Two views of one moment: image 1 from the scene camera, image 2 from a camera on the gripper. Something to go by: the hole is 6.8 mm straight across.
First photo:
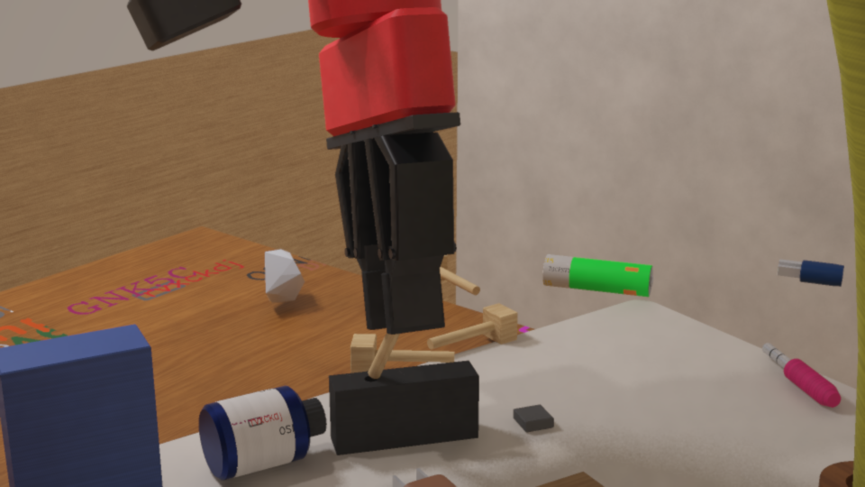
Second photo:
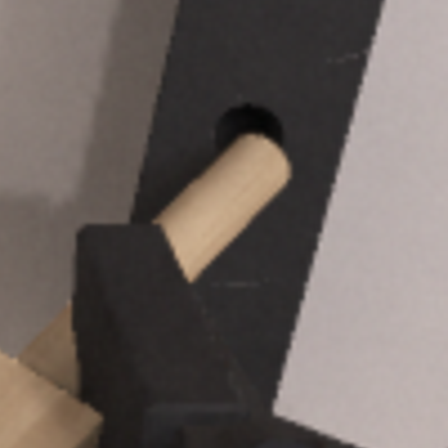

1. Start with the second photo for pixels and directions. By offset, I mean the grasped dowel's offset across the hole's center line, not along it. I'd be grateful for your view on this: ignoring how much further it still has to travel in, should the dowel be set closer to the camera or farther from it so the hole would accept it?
closer
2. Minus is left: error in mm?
1.4 mm
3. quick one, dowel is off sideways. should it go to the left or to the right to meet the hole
to the left
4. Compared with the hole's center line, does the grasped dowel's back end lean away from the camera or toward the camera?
away
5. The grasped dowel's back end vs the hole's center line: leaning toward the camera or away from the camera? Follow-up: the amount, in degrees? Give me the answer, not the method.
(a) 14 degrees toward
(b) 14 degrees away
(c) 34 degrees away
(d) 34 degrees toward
b
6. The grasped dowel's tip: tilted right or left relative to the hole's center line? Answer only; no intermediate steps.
right
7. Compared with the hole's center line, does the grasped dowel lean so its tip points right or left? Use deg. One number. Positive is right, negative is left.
24
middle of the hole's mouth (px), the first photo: (371, 378)
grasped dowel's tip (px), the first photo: (374, 374)
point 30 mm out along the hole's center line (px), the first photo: (370, 323)
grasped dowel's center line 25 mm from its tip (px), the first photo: (390, 339)
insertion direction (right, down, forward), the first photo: [0.00, 0.94, 0.34]
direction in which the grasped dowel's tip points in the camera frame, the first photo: [-0.34, 0.73, 0.59]
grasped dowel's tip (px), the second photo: (260, 162)
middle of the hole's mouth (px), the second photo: (248, 135)
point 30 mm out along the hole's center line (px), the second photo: (230, 272)
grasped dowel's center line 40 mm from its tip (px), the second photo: (33, 392)
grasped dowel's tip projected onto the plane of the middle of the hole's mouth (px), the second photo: (260, 156)
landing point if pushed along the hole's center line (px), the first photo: (374, 376)
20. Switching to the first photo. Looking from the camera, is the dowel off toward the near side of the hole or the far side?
Far side
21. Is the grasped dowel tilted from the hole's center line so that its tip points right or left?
left
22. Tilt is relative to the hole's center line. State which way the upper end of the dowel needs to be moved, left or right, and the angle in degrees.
Left, 19 degrees
